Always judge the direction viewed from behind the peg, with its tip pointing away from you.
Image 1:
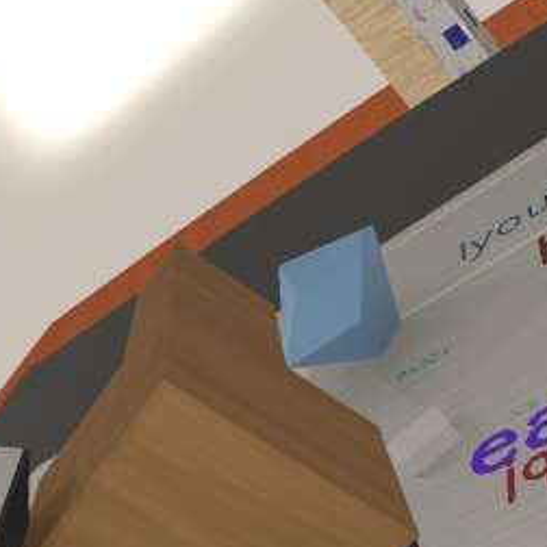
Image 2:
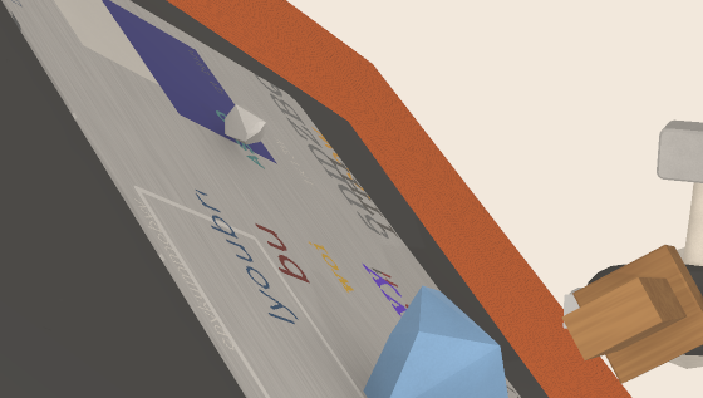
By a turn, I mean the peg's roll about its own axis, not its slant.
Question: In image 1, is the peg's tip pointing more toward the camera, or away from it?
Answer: Away
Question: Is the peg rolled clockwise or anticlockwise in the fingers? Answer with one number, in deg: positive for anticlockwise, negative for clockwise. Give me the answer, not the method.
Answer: -30
